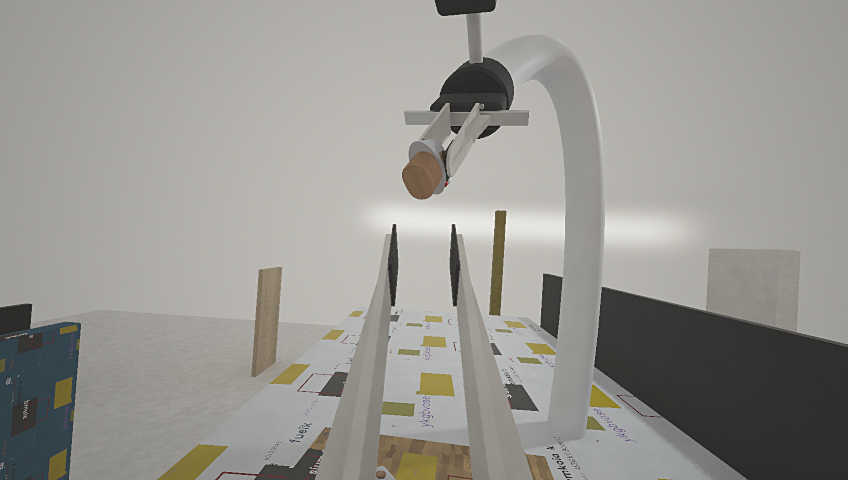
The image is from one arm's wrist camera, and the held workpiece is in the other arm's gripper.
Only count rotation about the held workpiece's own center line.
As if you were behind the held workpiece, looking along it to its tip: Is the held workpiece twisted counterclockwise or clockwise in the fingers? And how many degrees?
clockwise, 20.9 degrees

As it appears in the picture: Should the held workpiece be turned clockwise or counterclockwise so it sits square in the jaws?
clockwise

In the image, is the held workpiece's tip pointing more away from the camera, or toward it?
toward
